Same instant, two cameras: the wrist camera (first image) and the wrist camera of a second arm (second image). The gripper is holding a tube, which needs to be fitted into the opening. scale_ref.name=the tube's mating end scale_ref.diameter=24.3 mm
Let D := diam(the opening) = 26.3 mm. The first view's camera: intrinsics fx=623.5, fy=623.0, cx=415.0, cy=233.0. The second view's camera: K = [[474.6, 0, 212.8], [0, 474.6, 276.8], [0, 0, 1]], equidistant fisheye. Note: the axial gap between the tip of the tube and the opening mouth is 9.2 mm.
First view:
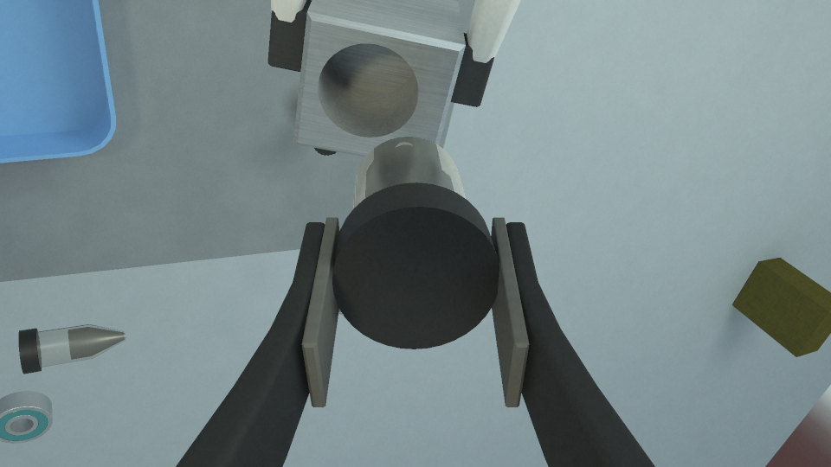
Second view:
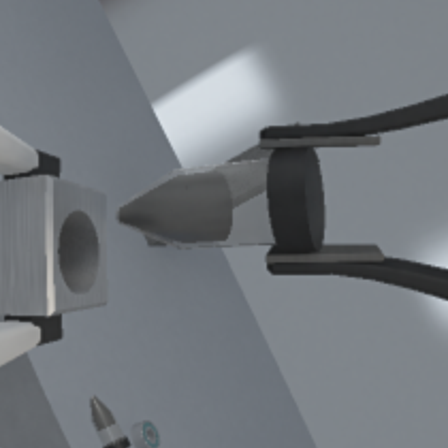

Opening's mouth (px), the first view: (368,92)
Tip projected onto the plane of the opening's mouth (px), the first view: (405,136)
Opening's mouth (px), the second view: (80,252)

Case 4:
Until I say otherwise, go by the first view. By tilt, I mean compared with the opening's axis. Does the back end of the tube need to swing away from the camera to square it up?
Yes

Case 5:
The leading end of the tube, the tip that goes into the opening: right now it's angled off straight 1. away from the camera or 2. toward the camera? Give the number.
1

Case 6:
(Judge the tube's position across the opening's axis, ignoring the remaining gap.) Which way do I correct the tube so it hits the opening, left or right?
left

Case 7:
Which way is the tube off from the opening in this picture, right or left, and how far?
Right, 10.7 mm
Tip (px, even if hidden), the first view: (404,152)
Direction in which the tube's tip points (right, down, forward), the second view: [-0.92, 0.02, 0.39]
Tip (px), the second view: (120,215)
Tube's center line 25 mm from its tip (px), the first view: (408,192)
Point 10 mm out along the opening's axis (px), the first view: (365,109)
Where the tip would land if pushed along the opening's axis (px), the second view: (95,217)

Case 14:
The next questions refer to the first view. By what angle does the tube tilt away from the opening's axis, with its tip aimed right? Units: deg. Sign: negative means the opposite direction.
-2

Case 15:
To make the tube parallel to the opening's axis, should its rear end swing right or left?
Left
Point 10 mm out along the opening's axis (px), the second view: (109,251)

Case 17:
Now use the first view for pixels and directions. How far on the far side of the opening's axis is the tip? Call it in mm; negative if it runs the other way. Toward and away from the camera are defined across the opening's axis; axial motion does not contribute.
11.8

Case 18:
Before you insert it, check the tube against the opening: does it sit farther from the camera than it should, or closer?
Farther
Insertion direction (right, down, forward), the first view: [0.00, -0.60, 0.80]
